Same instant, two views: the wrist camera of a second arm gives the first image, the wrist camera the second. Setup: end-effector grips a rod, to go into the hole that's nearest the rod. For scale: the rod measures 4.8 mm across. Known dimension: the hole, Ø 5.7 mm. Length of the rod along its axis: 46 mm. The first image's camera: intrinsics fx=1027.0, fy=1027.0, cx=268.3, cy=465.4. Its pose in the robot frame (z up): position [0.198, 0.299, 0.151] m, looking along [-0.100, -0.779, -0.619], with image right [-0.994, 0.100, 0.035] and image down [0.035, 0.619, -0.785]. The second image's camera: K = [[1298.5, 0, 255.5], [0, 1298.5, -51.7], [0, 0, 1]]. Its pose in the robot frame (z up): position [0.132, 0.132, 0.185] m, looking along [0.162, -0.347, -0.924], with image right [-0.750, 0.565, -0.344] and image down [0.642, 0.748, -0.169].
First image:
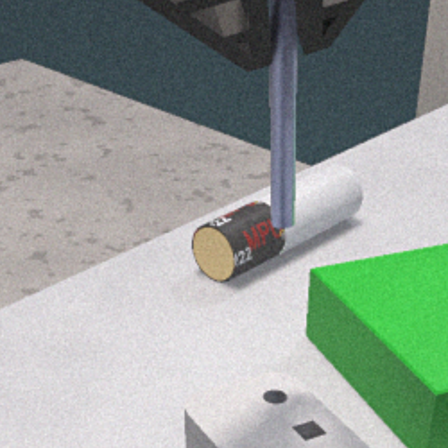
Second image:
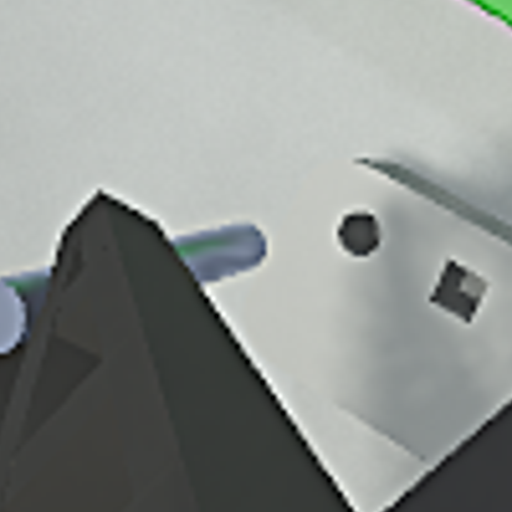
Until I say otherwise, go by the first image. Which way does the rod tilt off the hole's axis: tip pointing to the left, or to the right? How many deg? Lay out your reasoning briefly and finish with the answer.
Tip at [283, 223]
30 mm back along its center line: [283, 72]
If it were straight, that would be at [290, 70]
The difference has a component of 7.0 px to the left
At about 5.49 px/mm, that's 7.0 / 5.49 = 1.3 mm
Its tail end leans asin(1.3 / 30) = 2° that way, so its tip points to the right
Final answer: 2° right
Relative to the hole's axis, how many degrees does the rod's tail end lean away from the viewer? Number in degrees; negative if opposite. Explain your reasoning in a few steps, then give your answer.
If it were straight, the rod would be seen about 65° from end-on
It's seen about 63° from end-on
Its tail end leans 65 - 63 = 2° toward the viewer, so its tip points away from the viewer
Final answer: -2
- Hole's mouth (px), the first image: [275, 396]
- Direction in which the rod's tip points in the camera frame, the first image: [0.01, 0.76, 0.65]
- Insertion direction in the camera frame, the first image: [-0.03, 0.78, 0.62]
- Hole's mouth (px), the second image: [359, 233]
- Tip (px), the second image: [244, 246]
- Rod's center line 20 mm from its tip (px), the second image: [157, 270]
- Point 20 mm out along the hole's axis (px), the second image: [312, 239]
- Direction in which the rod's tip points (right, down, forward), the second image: [0.36, 0.11, 0.93]
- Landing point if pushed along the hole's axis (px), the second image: [358, 232]
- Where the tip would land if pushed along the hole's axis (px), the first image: [274, 396]
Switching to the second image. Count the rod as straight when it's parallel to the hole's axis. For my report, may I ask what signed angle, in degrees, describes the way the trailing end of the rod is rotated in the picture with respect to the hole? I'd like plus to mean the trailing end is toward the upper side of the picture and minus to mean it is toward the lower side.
-3°
